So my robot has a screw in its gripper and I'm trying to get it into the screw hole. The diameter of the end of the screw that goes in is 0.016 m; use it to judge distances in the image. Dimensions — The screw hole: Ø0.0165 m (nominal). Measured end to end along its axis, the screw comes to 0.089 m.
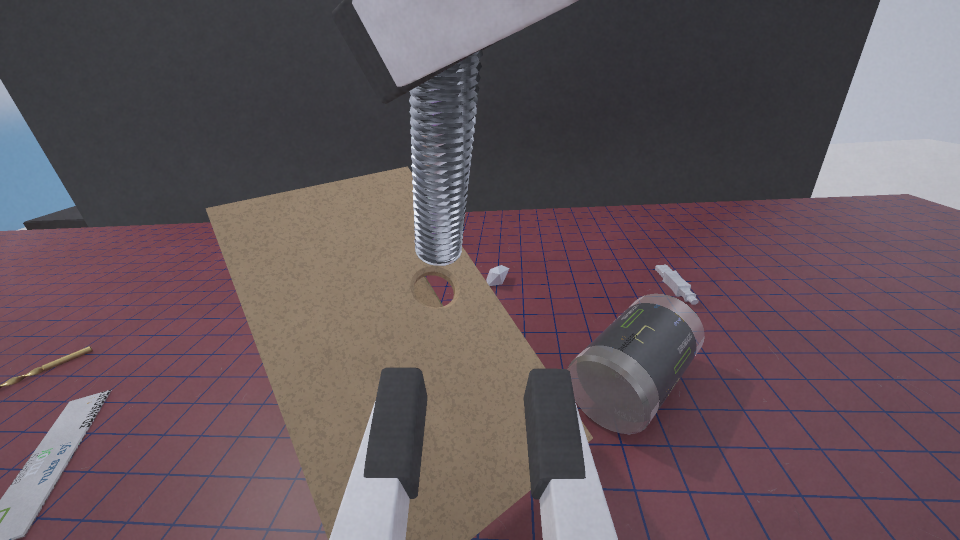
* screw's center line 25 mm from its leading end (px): x=440, y=190
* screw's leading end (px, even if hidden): x=438, y=250

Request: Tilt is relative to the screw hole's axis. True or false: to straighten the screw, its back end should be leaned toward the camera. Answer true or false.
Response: true

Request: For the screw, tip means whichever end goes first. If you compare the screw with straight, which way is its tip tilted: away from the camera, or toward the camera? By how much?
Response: Toward the camera, 3.5 degrees
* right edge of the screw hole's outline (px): x=455, y=292

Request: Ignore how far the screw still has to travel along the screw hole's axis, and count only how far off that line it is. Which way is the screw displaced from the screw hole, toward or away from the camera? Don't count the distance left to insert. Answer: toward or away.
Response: toward
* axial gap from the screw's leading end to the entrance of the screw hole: 24.7 mm
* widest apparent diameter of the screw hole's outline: 42 px
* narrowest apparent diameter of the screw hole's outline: 35 px
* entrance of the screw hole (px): x=435, y=286

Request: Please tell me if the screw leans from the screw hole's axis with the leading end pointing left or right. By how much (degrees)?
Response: 9.6° right

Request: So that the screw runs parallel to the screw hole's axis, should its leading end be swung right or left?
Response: left
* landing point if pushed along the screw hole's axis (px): x=427, y=287

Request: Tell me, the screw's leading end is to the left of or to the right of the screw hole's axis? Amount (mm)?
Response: 3.0 mm left

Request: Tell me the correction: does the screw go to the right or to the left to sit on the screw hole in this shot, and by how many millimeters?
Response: To the right, 3.0 millimeters
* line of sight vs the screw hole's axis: 32.7°
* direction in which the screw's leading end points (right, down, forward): [-0.11, 0.64, 0.76]
